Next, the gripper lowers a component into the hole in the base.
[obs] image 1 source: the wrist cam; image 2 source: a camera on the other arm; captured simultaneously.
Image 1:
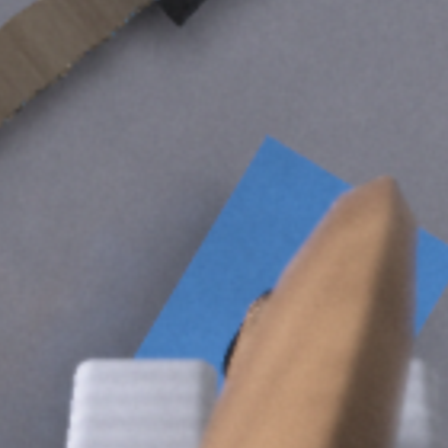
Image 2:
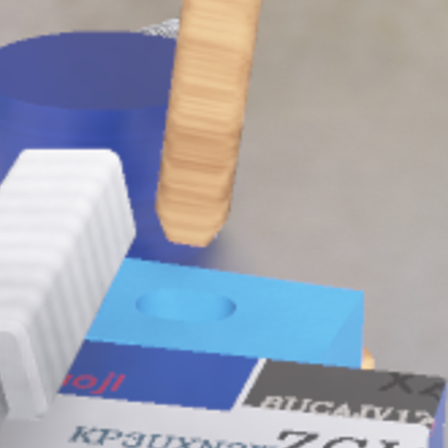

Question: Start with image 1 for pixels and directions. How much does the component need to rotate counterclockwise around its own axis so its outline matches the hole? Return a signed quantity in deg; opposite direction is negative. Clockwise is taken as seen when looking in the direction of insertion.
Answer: -12

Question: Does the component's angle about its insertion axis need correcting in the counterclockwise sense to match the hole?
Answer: No.

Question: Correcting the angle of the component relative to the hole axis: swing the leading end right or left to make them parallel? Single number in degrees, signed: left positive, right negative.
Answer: 5

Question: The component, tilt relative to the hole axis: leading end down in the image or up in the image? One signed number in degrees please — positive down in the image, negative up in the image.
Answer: -7

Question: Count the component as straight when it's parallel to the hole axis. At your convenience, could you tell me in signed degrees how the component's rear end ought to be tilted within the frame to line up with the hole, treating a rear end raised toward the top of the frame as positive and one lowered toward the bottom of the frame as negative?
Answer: +7°

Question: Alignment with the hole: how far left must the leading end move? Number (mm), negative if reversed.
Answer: -2
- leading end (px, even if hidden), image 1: (263, 340)
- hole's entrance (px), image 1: (277, 347)
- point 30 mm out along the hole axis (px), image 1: (309, 326)
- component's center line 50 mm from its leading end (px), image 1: (260, 380)
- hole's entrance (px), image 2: (186, 305)
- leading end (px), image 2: (188, 239)
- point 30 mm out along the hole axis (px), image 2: (183, 85)
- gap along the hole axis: 10 mm
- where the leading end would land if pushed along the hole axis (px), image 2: (189, 313)
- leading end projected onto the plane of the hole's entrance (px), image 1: (254, 347)

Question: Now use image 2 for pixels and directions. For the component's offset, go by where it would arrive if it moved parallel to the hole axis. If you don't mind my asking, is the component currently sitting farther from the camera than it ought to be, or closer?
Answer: closer
